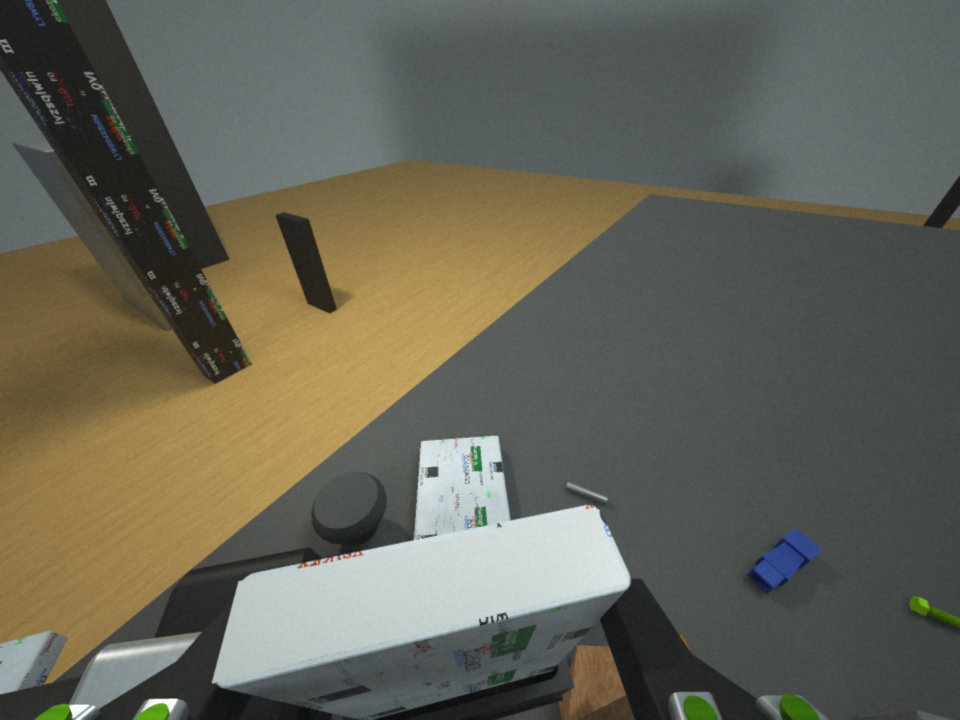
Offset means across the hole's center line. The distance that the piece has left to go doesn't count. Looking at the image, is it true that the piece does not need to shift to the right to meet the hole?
Yes

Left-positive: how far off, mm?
-0.8 mm

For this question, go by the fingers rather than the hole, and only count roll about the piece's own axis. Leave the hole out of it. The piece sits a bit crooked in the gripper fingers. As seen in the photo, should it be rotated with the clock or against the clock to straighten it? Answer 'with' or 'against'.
with

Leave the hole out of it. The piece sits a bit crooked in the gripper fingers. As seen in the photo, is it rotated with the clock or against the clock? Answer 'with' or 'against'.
against
